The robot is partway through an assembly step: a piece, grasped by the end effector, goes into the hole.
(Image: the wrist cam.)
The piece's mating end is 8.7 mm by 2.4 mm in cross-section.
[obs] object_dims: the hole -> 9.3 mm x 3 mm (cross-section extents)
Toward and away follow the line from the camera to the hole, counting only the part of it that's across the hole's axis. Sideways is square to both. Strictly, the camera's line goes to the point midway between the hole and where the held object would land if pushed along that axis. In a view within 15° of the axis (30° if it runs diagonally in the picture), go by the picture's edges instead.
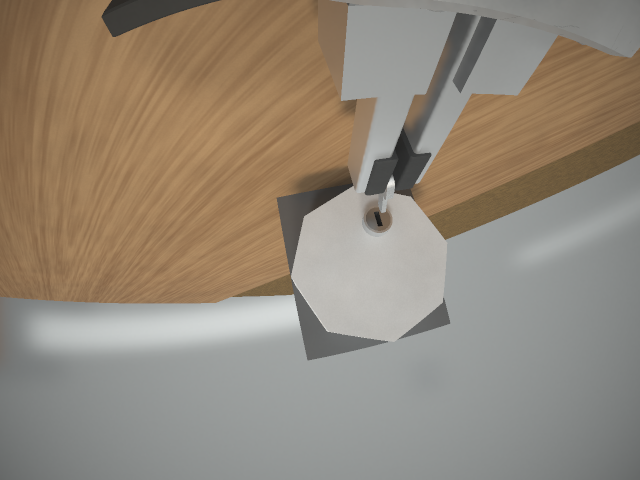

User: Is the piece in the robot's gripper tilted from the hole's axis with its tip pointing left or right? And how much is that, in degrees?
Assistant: Right, 7°
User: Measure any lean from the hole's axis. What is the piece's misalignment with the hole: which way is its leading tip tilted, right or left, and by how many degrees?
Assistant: Right, 7 degrees
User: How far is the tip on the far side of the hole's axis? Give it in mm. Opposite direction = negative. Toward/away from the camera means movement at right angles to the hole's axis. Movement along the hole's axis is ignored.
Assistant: 1.8
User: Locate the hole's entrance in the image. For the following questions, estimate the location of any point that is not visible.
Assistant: (378, 218)
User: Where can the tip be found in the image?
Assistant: (381, 207)
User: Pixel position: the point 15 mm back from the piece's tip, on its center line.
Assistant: (382, 195)
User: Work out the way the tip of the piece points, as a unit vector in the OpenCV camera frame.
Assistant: [0.15, 0.28, 0.95]
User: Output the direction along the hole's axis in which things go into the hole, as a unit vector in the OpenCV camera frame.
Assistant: [0.00, 0.30, 0.95]
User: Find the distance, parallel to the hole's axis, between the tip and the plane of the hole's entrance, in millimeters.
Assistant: 11.5 mm
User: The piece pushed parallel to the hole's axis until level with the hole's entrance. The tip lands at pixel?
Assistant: (377, 215)
